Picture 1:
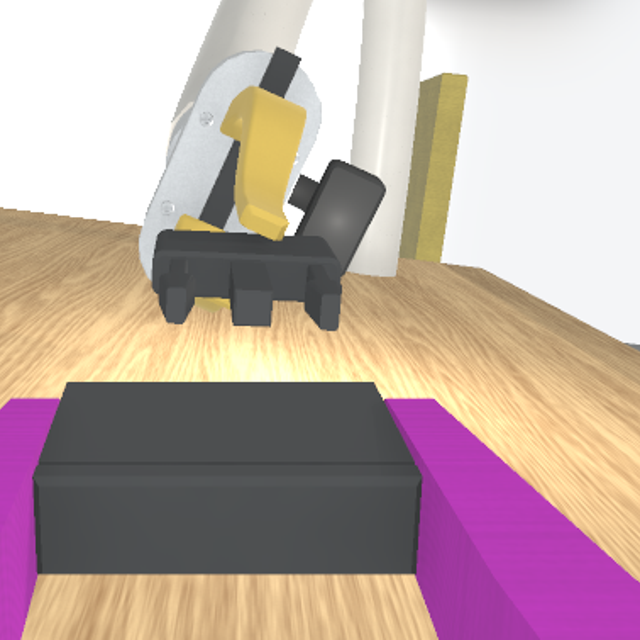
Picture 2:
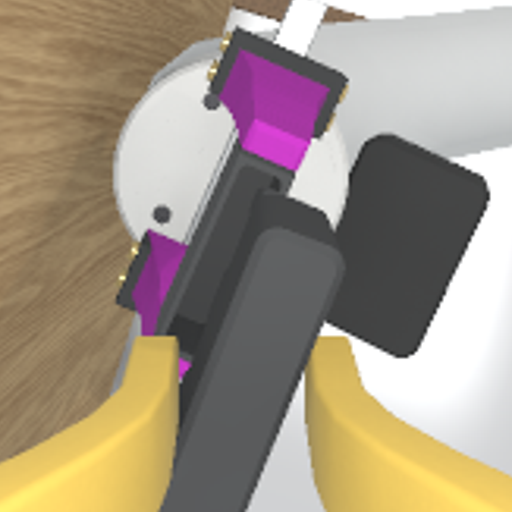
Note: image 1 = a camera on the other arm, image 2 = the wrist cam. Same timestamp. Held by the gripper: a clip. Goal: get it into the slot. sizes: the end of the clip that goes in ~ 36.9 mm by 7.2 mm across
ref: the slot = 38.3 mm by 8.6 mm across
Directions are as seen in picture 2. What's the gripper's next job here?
Roll the clip 3° clockwise, as seen from its rear end. Shift the clip 0.003 m to the left and 0.007 m toward the bottom of the picture. Then slide it straight in.
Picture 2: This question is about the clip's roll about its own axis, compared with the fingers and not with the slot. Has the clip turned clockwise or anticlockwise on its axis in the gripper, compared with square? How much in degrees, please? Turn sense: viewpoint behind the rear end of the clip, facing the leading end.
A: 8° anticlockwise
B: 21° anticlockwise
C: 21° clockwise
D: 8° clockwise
C
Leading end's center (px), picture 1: (253, 309)
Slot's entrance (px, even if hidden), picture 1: (220, 421)
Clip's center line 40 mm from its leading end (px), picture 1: (242, 256)
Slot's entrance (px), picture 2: (222, 262)
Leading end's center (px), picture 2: (239, 298)
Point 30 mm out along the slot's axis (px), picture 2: (219, 308)
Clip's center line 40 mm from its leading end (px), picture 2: (239, 398)
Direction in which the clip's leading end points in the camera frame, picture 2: [0.00, -0.14, 0.99]
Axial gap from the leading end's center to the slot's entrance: 0.049 m
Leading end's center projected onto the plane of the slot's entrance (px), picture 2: (240, 226)
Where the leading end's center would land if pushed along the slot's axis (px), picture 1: (276, 419)
